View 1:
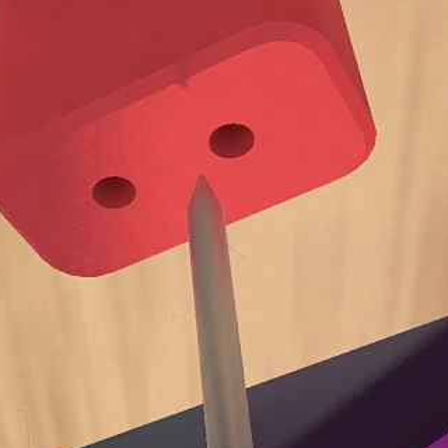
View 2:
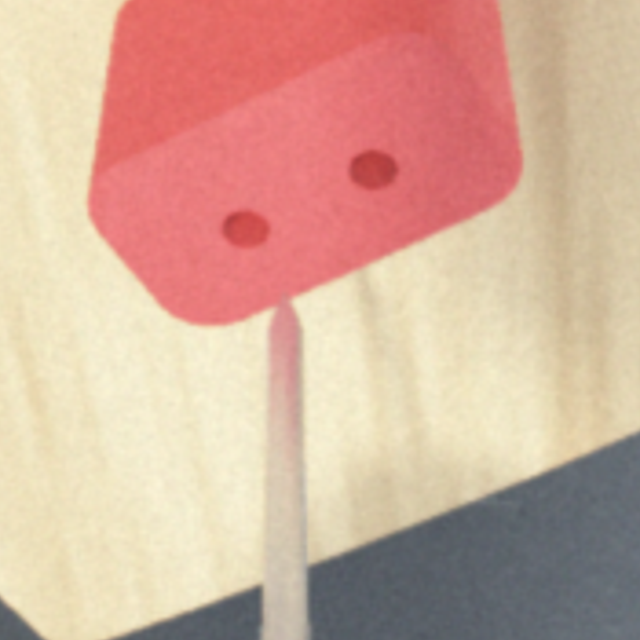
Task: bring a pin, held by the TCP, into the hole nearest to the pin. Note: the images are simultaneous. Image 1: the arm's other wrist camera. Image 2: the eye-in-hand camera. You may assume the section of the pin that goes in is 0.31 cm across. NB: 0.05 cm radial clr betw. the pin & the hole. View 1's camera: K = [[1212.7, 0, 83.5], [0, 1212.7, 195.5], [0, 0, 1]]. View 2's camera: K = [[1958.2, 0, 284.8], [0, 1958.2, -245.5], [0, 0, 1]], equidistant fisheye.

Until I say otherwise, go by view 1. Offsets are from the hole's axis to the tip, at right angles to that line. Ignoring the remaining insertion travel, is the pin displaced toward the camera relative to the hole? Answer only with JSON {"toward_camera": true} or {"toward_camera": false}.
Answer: {"toward_camera": true}
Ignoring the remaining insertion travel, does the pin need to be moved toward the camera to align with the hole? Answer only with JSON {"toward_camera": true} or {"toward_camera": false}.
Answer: {"toward_camera": false}
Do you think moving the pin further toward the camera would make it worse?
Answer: Yes
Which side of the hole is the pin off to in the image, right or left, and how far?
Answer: Left, 3.0 mm
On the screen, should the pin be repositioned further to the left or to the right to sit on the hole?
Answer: It should be repositioned further to the right.
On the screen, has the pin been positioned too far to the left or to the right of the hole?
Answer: It has been positioned too far to the left.
